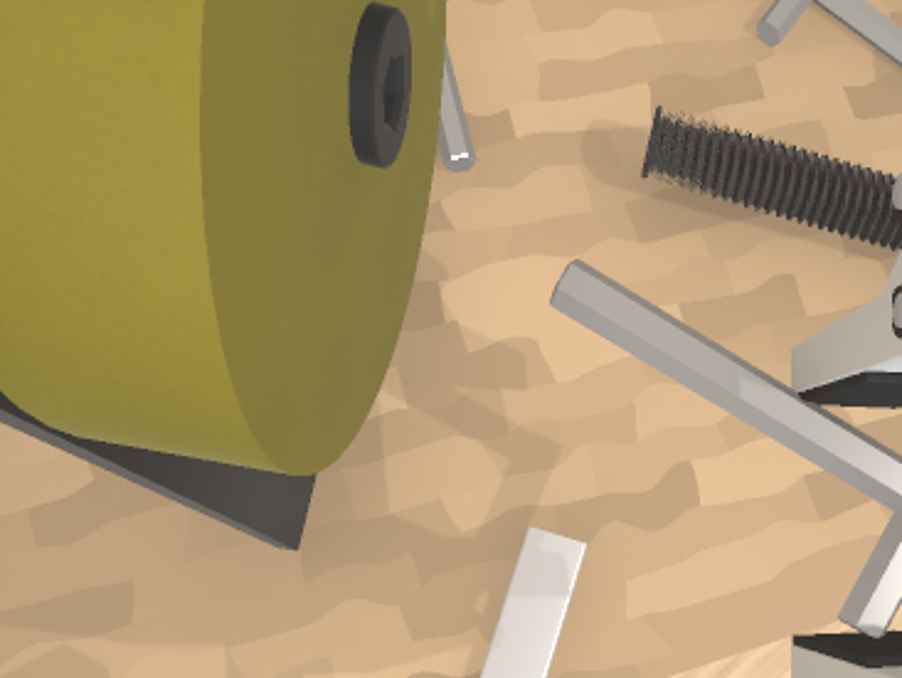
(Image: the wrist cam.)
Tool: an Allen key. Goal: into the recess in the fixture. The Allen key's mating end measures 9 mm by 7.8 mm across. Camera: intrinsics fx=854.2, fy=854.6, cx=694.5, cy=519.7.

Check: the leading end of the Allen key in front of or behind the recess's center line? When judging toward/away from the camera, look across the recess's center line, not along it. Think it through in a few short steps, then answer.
Tip at [561, 280], recess at [394, 91]
Gap along the axis ≈ 26.1 mm
Pushed straight in, it lands at [395, 243]
Its miss has a component of 17.7 px away from the viewer
Scale that way ≈ 1.67 px/mm
Offset = 17.7 / 1.67 = 10.6 mm
Answer: Behind
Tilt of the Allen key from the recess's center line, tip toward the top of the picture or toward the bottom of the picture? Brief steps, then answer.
Tip at [561, 280]
50 mm back along its center line: [821, 437]
If it were straight, that would be at [853, 345]
The difference has a component of 92.6 px toward the bottom of the picture
At about 5.94 px/mm, that's 92.6 / 5.94 = 15.6 mm
Its tail end leans asin(15.6 / 50) = 18° that way, so its tip points toward the top of the picture
Answer: Up
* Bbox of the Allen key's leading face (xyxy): [550, 260, 572, 300]
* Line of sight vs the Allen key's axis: 83 degrees
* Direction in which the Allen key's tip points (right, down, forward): [-0.86, -0.49, -0.14]
